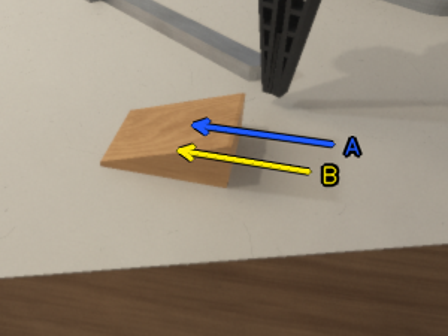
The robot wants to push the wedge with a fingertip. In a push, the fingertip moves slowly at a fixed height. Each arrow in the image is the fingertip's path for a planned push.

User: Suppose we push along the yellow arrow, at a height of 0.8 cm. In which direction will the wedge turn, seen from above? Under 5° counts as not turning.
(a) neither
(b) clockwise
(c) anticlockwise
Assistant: b

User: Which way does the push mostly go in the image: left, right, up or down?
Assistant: left

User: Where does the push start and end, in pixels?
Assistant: From (308, 171) to (180, 150)
